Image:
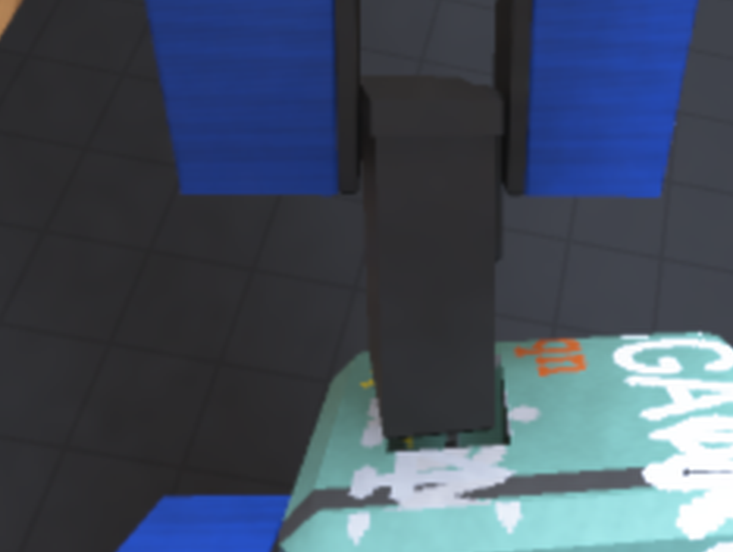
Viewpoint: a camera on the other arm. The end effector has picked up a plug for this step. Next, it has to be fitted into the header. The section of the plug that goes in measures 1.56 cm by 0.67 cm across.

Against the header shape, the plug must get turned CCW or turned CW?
CW
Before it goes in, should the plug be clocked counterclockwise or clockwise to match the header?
clockwise
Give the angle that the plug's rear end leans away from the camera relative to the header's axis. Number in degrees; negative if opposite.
-0.8
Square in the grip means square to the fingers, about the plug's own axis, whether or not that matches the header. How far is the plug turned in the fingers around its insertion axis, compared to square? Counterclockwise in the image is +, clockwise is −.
4.2°
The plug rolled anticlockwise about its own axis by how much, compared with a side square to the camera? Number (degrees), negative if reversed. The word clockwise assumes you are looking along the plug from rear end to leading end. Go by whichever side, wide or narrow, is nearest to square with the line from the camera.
+6.0
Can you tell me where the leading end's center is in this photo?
(425, 388)
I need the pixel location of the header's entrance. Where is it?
(450, 397)
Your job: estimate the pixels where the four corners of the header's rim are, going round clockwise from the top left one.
(401, 359), (500, 354), (511, 445), (385, 452)
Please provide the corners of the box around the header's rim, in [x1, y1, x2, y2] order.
[385, 354, 511, 452]
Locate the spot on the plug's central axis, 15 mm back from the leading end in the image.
(422, 171)
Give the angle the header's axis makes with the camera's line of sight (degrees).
68.0
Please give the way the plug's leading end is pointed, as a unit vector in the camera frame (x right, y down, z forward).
[-0.03, 0.97, 0.23]
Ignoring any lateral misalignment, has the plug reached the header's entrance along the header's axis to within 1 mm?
Yes
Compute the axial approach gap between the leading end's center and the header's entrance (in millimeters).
0.7
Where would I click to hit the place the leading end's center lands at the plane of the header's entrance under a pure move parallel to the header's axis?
(425, 398)
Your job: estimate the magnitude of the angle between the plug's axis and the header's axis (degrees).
1.9
